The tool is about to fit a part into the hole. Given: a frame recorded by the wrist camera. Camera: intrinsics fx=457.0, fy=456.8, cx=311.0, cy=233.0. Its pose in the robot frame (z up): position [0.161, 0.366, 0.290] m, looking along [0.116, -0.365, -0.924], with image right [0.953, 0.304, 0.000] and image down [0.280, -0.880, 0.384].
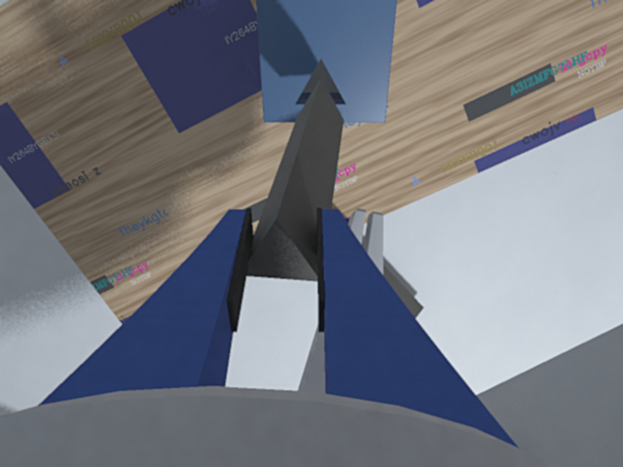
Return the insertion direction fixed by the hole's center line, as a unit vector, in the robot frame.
[-0.07, 0.21, -0.97]
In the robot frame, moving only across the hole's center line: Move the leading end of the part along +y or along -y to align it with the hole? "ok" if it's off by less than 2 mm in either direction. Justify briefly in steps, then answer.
Move right ≈ 0.5 mm, along [0.93, 0.36, 0.01]
Move to the far side ≈ 0.0 mm, along [0.35, -0.91, -0.22]
y: 0.5 × 0.36 + 0.0 × -0.91 = 0.2 mm
Answer: ok
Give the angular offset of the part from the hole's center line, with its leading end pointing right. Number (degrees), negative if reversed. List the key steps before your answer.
Leading end at [320, 105]
50 mm back along its center line: [306, 158]
If it were straight, that would be at [322, 159]
The difference has a component of 16.7 px left
At about 3.02 px/mm, that's 16.7 / 3.02 = 5.5 mm
Its rear end leans asin(5.5 / 50) = 6° that way, so its leading end points right
Answer: 6
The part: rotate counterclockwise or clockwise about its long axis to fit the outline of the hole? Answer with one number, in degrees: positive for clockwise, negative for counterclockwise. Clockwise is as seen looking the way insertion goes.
0
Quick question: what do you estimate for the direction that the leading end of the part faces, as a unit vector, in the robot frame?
[0.04, 0.25, -0.97]
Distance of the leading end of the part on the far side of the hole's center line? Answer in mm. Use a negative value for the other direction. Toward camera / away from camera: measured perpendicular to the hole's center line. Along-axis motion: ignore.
0.0
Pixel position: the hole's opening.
[320, 89]
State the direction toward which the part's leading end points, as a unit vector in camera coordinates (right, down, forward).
[0.11, -0.58, 0.81]
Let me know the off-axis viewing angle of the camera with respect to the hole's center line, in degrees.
18
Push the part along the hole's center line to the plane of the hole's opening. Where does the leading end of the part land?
[319, 89]
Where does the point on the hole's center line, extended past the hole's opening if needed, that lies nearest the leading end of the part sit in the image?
[321, 105]
